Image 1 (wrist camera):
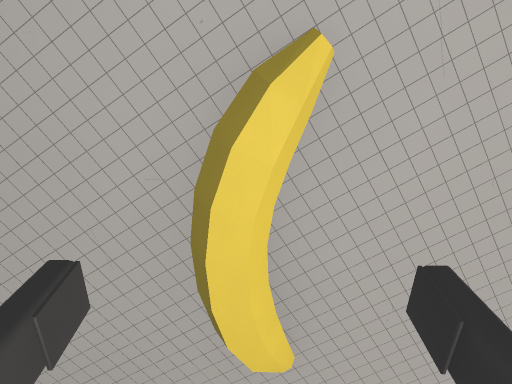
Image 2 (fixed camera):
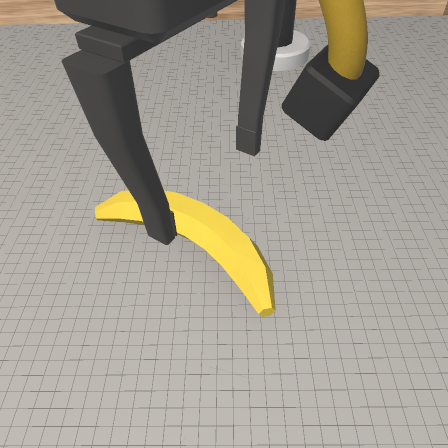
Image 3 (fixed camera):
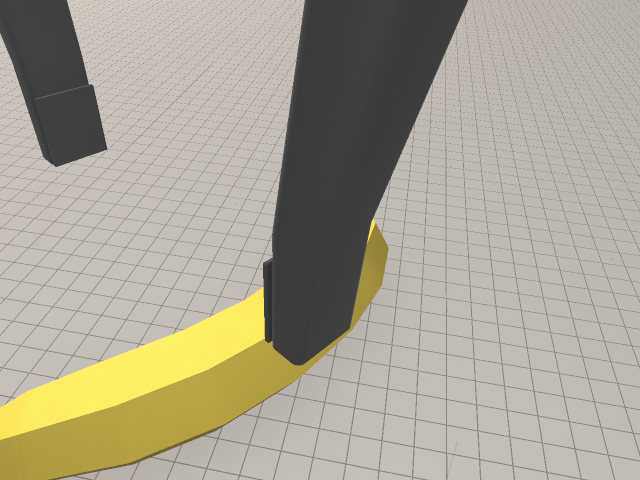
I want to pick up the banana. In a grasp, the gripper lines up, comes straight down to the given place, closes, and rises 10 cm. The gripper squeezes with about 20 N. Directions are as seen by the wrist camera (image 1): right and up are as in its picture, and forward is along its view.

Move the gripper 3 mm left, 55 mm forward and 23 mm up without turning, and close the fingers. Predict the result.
It's held firmly, and lifts cleanly.

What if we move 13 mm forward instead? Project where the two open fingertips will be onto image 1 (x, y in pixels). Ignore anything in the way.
[108, 272] and [391, 276]

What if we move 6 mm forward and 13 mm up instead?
[97, 231] and [400, 236]

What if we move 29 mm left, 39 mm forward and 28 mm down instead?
[60, 331] and [287, 333]

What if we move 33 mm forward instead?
[132, 259] and [369, 262]

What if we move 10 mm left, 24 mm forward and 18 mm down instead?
[91, 318] and [347, 321]
